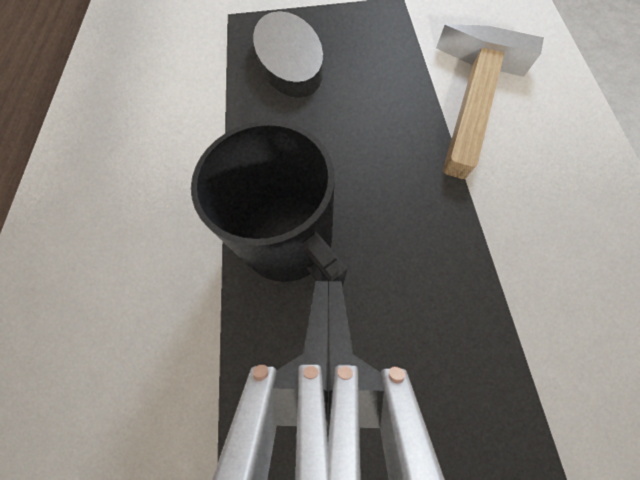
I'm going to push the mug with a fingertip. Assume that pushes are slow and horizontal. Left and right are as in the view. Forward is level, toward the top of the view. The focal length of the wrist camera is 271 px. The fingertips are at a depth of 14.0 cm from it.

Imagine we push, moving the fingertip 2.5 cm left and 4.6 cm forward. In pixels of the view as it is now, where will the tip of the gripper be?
(283, 214)

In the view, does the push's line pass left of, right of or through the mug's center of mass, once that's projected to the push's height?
Through it

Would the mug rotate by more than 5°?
No.
